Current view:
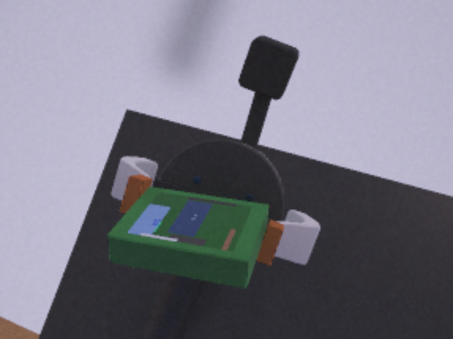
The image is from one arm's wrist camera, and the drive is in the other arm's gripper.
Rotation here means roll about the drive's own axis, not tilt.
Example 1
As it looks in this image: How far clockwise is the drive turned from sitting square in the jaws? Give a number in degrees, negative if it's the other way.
-12

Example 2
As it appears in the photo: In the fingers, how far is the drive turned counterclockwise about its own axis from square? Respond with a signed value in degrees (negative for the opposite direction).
12

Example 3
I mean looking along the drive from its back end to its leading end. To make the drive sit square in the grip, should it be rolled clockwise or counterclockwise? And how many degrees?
Counterclockwise, 12°

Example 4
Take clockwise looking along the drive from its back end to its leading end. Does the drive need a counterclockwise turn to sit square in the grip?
Yes
